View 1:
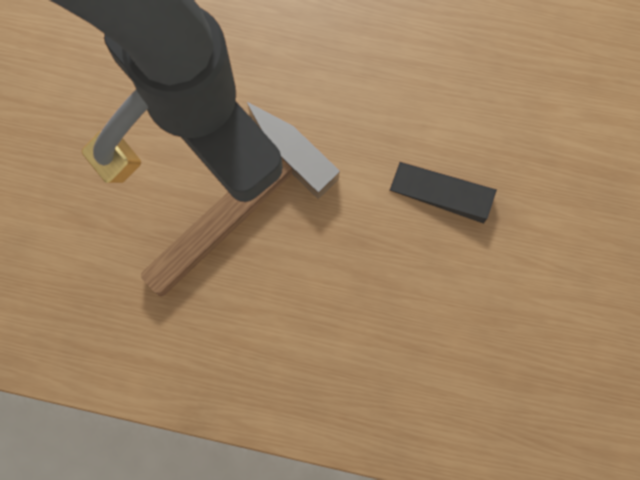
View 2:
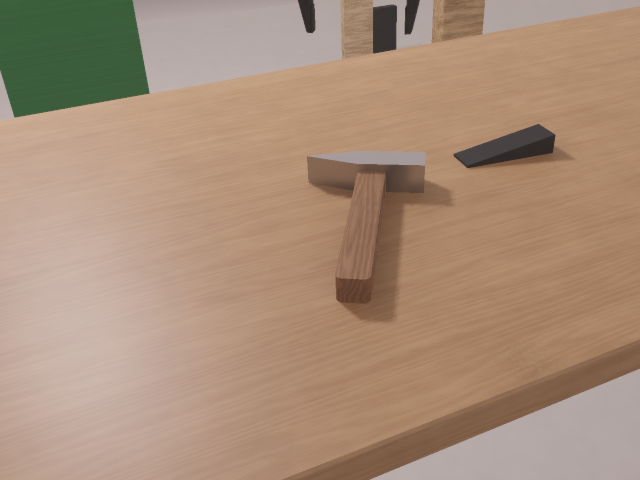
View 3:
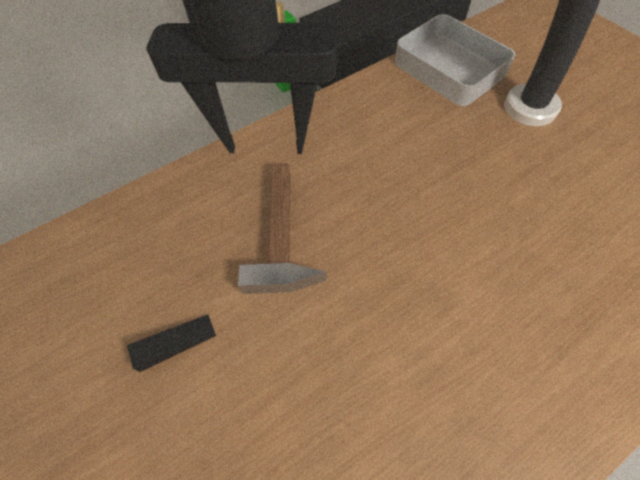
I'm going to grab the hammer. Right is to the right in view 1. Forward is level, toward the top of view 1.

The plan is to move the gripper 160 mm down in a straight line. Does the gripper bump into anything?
No
